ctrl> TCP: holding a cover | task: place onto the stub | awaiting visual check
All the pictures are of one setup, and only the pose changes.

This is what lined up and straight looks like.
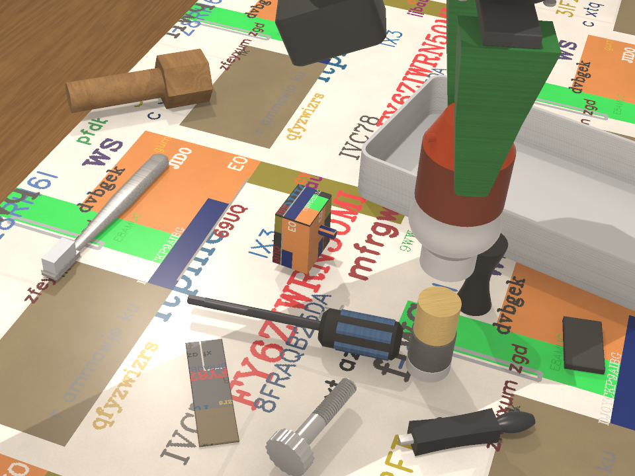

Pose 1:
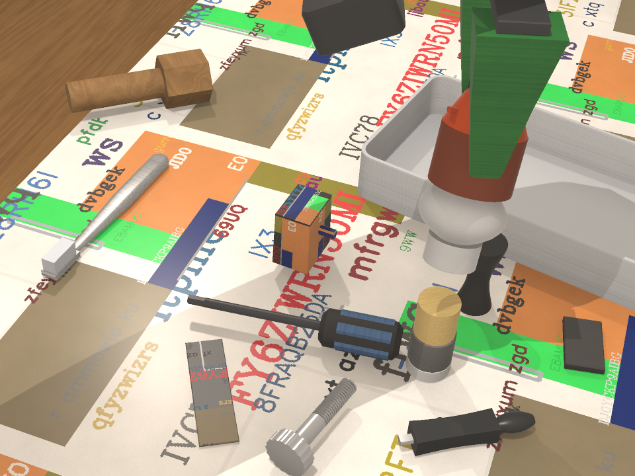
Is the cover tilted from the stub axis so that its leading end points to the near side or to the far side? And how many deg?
20.0° to the near side
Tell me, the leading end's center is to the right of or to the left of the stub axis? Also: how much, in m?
0.001 m right
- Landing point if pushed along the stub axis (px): [443, 290]

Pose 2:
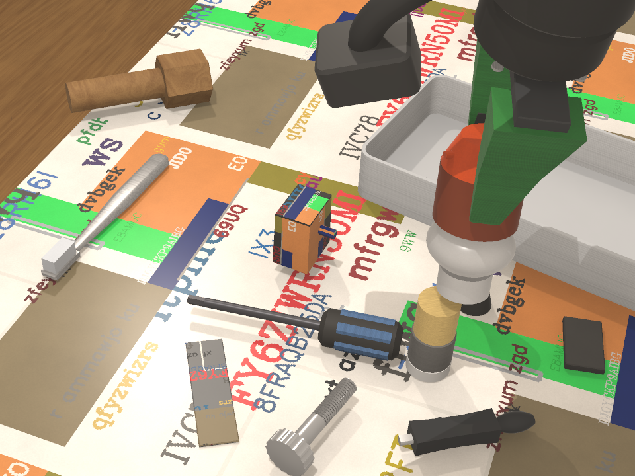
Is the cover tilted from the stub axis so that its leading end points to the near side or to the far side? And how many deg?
9.4° to the near side
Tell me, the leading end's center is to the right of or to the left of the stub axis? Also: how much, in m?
0.010 m right
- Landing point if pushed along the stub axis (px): [461, 296]

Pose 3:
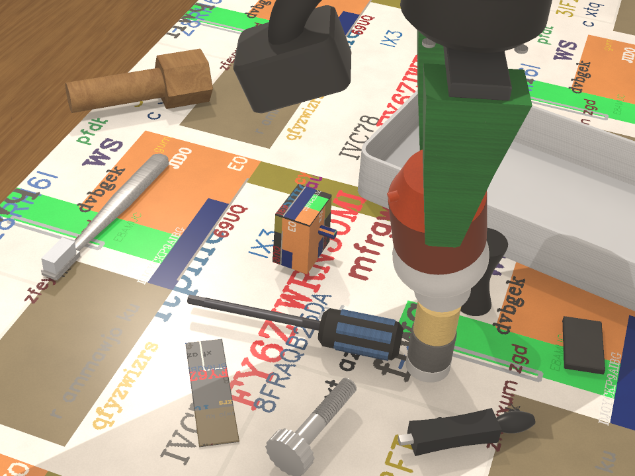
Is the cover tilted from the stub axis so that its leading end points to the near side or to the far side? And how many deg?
13.3° to the far side
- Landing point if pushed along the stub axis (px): [435, 324]
